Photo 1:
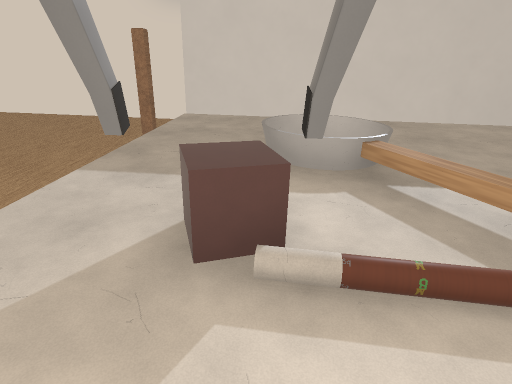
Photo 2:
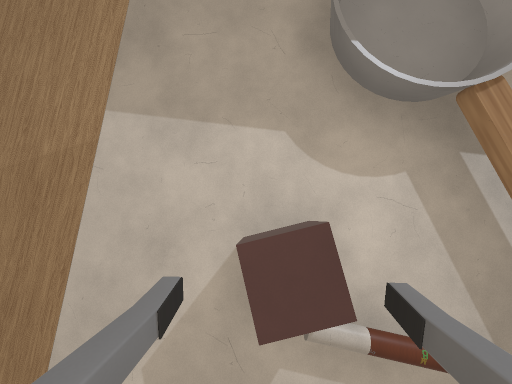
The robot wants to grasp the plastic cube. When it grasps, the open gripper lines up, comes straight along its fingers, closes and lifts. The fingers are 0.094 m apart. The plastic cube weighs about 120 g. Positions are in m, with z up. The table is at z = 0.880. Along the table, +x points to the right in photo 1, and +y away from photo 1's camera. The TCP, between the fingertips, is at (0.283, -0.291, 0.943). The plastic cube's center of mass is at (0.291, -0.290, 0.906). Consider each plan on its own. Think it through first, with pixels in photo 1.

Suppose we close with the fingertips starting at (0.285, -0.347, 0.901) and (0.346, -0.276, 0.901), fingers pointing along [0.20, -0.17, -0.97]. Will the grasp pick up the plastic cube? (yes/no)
Open fingertips: (206, 259) and (319, 196)
Their height above the table: 0.021 m
Way in: clear.
The fingers overlap it by 0.033 m from their tips.
They meet a corner or a slope.
That's too steep for friction to hold.
Answer: no

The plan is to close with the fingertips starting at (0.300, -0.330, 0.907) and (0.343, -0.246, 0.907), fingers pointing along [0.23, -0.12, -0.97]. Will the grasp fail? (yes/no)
Open fingertips: (244, 225) and (308, 171)
Their height above the table: 0.027 m
Way in: clear.
The fingers overlap it by 0.026 m from their tips.
They meet a corner or a slope.
That's too steep for friction to hold.
Answer: yes

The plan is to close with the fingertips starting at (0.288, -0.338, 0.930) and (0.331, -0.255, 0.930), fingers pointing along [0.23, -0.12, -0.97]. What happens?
Open fingertips: (214, 186) and (295, 141)
Their height above the table: 0.050 m
Way in: clear.
The fingers overlap it by 0.003 m from their tips.
They meet a corner or a slope.
That's too steep for friction to hold.
Answer: It slips out as the fingers close.

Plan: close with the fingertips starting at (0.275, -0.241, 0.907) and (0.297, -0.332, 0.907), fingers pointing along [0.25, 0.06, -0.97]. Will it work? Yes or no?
Open fingertips: (214, 166) and (237, 228)
Their height above the table: 0.027 m
Way in: clear.
The fingers overlap it by 0.027 m from their tips.
Width at the pads: 0.050 m
Once gripped, the pads press on it head-on.
Weight: about 120 g
Center of mass: (230, 195)
The pads can hold that.
Answer: Yes

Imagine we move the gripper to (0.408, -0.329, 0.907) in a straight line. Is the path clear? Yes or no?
Path of the gripper's tip: (216, 131) to (472, 230)
Height above the table: 0.063 m to 0.027 m
After 0.040 m, a finger hits the plastic cube at (192, 162).
Answer: No
